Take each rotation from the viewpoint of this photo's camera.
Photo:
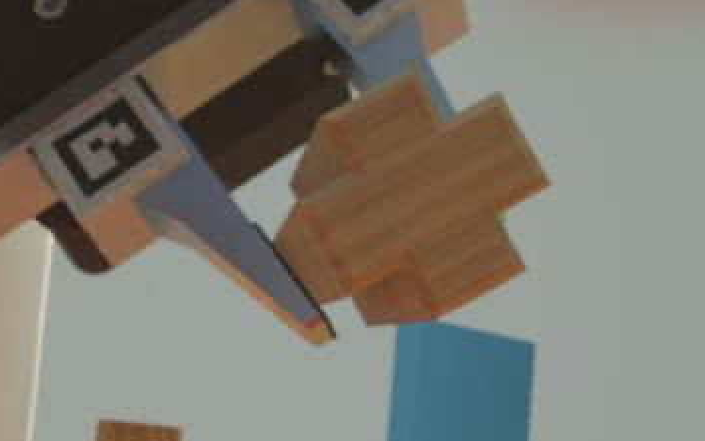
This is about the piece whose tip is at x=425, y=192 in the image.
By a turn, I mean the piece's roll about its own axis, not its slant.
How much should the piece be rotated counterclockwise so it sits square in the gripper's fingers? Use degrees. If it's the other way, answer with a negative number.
+5
